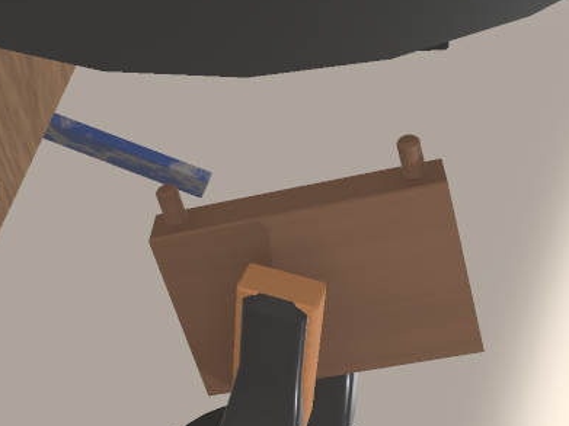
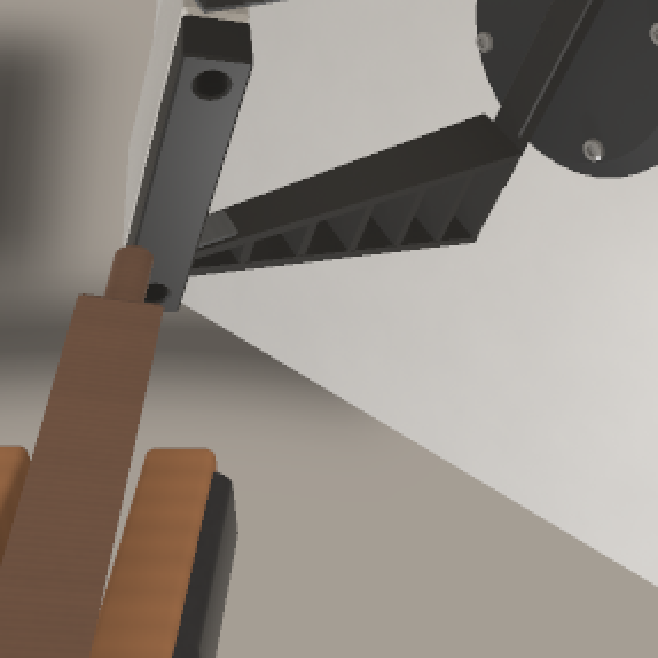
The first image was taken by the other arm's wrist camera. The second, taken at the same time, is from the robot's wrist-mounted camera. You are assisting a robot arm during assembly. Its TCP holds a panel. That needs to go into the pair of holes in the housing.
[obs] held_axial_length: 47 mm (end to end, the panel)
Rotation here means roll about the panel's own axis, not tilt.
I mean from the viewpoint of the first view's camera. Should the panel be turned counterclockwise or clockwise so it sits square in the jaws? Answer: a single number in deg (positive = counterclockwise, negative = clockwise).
-16
